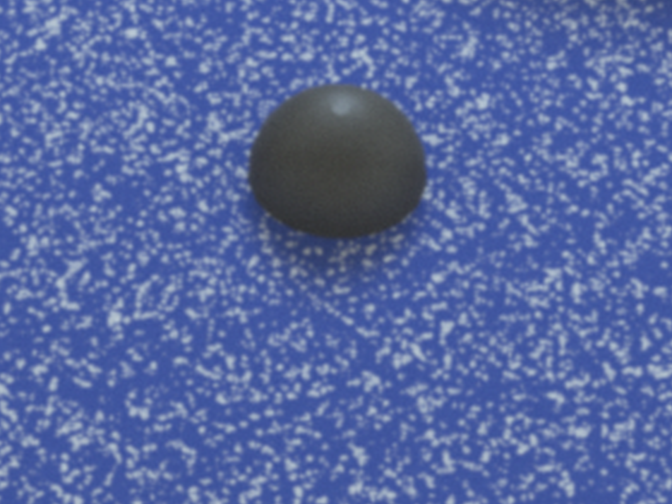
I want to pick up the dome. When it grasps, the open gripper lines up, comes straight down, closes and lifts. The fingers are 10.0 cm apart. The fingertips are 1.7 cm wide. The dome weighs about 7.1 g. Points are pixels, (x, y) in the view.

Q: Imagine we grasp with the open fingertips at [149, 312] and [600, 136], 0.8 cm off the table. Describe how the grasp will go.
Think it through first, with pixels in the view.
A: Way in: clear.
The fingers overlap it by 0.4 cm from their tips.
They only catch its edge, so the first finger pushes it aside.
Answer: A finger catches its edge, and pushes it aside.
